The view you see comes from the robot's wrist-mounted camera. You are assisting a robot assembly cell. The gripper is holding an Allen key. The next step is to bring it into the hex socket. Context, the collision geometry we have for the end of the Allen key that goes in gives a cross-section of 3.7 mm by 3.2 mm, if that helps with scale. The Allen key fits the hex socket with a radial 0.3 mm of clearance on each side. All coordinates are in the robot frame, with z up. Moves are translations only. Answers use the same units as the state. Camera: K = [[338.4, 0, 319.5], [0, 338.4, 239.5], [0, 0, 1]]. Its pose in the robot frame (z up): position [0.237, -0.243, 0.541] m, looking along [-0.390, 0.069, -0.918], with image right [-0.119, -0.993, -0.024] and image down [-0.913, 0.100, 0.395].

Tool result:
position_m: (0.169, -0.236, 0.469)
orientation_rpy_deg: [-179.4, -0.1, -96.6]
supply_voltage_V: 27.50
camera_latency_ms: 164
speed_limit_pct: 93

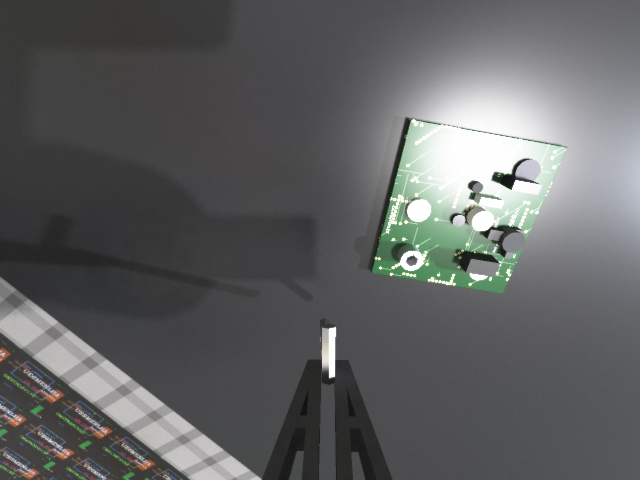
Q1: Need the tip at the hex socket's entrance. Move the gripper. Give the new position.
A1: (0.187, -0.268, 0.464)
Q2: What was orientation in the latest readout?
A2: [-179.4, -0.1, -96.6]
